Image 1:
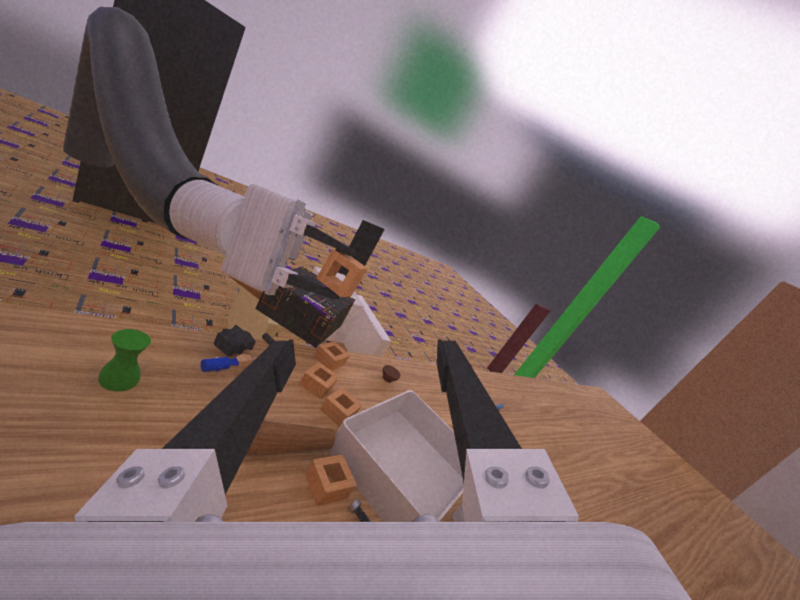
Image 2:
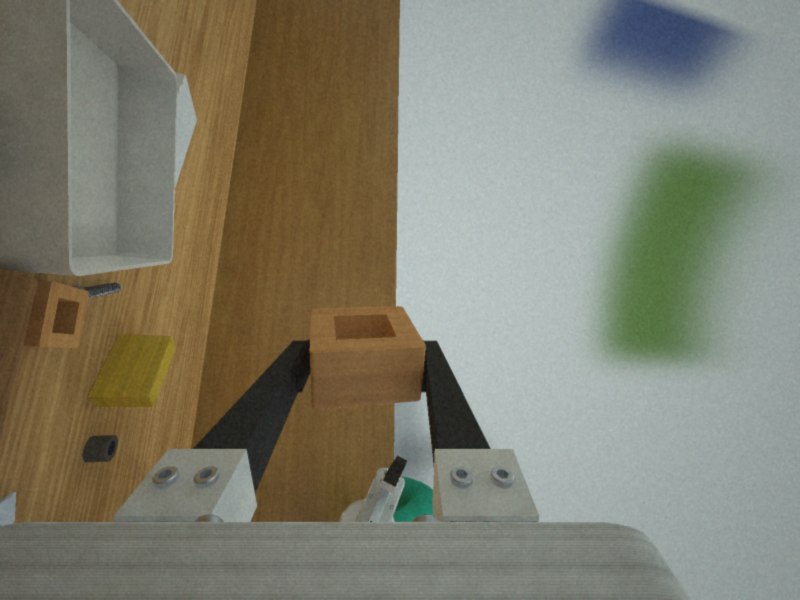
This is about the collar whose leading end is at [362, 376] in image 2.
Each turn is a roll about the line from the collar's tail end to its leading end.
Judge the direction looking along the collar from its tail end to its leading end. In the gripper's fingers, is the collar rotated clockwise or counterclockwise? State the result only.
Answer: counterclockwise
